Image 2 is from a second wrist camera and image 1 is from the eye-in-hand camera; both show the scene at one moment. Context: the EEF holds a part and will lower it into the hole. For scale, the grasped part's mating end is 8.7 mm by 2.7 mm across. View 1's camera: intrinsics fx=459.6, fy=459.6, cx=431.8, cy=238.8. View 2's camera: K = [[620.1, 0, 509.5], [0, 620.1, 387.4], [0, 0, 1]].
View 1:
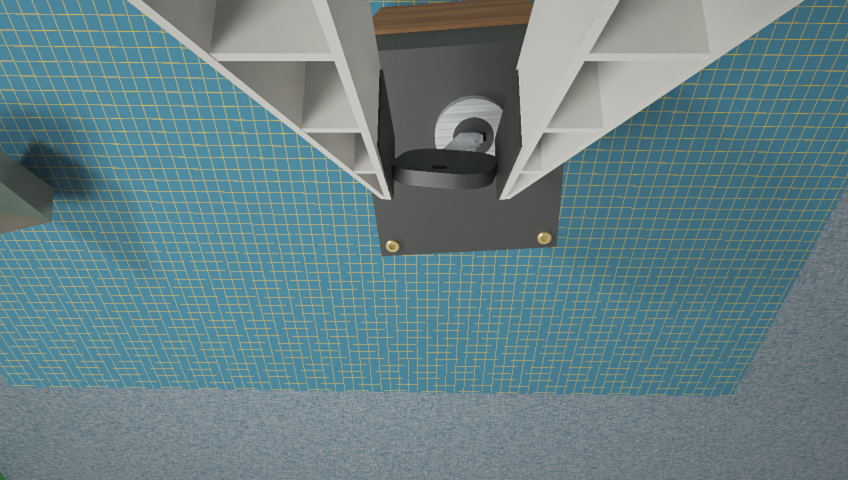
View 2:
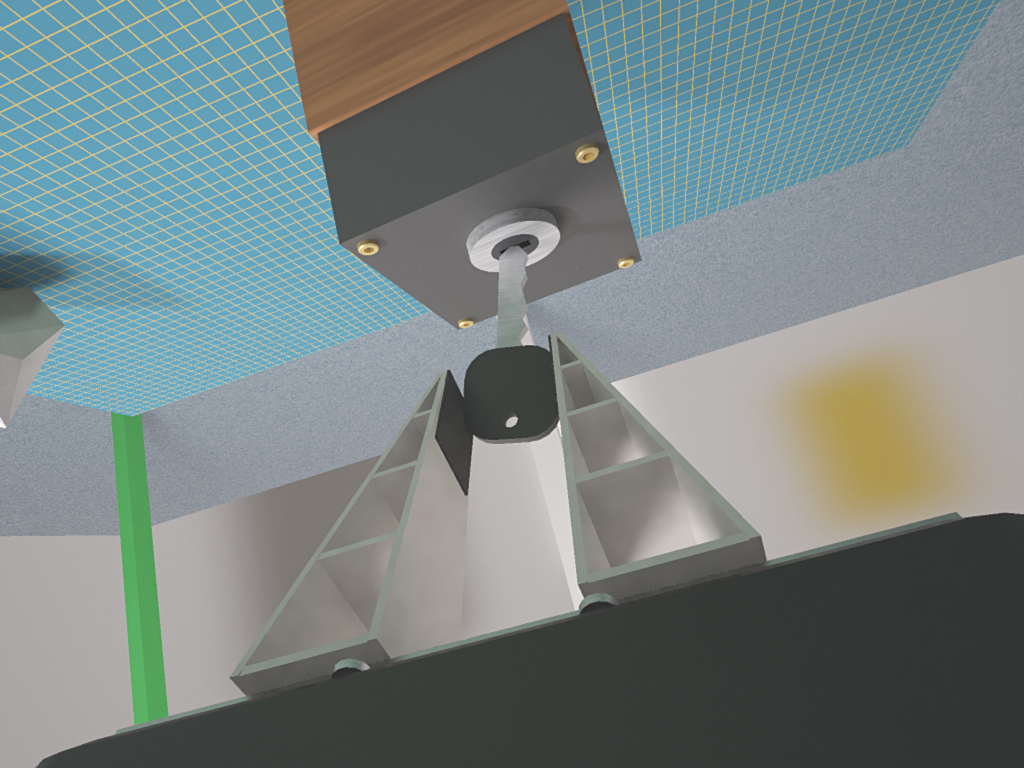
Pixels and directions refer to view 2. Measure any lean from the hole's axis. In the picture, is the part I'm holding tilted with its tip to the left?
No
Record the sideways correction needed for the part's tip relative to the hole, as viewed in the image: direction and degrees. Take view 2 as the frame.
Left, 14°
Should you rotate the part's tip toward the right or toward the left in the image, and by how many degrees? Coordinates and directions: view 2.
Toward the left, 14°
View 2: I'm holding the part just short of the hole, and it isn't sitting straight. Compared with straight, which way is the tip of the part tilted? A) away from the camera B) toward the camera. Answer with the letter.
A
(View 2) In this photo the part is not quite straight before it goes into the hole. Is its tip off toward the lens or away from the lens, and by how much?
Away from the lens, 8°
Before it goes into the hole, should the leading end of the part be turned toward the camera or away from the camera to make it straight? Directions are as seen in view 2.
toward
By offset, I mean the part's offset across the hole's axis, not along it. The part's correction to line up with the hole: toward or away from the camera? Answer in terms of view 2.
Away
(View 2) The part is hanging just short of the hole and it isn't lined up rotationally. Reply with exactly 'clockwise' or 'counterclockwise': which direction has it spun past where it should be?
clockwise
